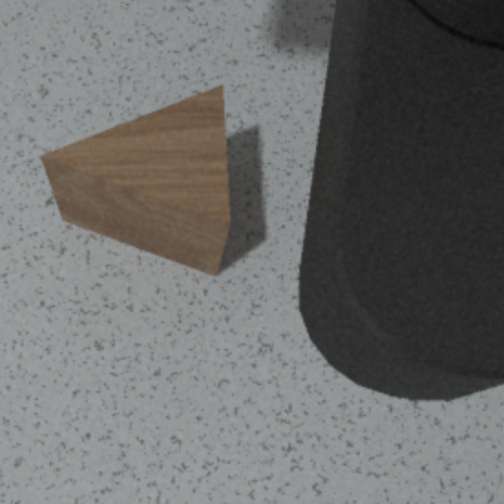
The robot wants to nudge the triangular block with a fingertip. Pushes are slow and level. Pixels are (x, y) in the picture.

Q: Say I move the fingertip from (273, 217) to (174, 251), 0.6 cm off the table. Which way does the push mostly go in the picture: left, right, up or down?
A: left

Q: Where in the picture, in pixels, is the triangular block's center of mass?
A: (163, 189)

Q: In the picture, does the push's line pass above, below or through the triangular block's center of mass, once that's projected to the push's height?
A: Below it

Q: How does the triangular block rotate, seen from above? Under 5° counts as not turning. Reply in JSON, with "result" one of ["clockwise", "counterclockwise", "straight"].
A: {"result": "clockwise"}
